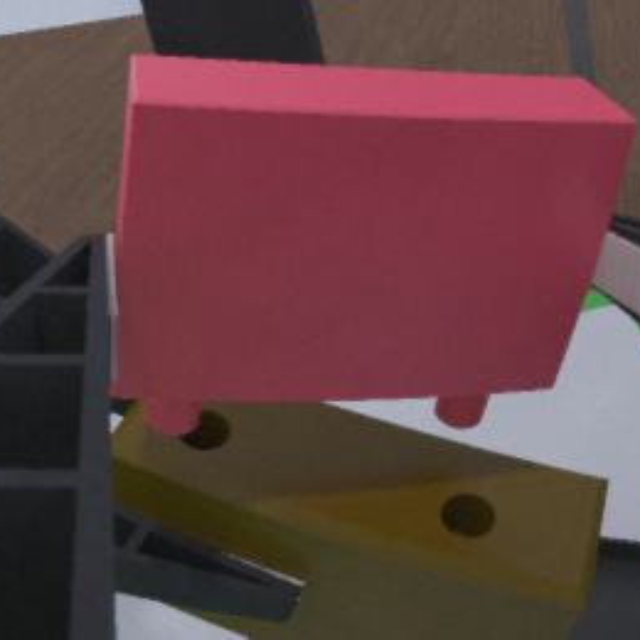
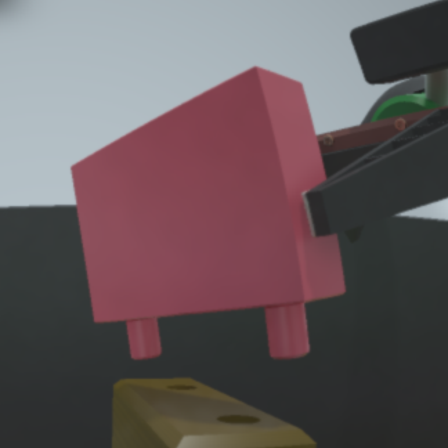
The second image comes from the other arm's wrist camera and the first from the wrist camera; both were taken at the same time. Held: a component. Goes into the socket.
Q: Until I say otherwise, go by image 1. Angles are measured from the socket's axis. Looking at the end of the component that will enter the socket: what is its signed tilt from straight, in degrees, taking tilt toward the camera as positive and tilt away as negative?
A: 8°
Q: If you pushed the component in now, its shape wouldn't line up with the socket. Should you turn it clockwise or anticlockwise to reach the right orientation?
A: Turn it clockwise.
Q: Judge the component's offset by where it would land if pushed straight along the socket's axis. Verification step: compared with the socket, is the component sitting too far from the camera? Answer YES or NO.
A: YES
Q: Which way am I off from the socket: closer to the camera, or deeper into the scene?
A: Deeper into the scene.
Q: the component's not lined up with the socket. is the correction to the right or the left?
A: to the right
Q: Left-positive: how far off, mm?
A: 4 mm
